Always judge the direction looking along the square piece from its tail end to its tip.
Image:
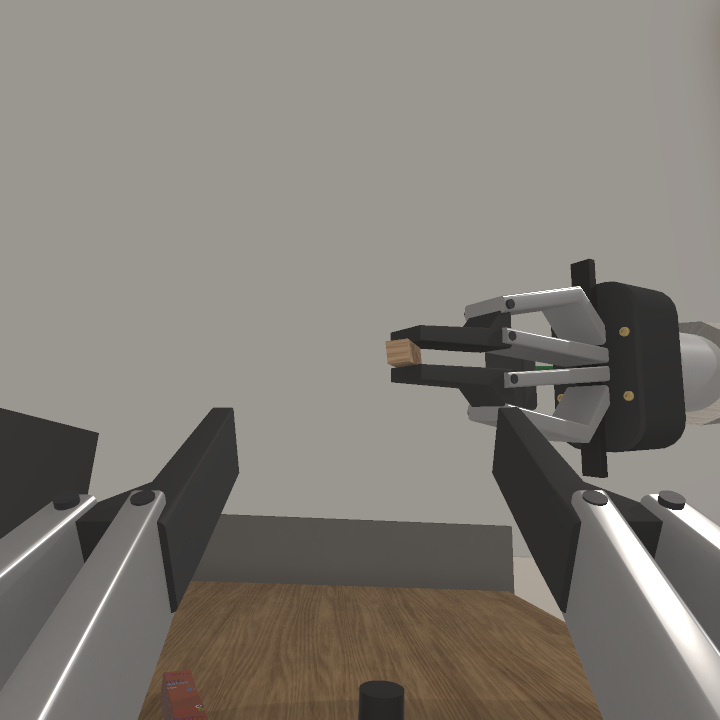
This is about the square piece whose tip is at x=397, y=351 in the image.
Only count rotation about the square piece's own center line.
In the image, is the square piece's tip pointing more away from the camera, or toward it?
toward
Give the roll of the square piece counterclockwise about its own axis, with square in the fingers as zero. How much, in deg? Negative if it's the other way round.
-4
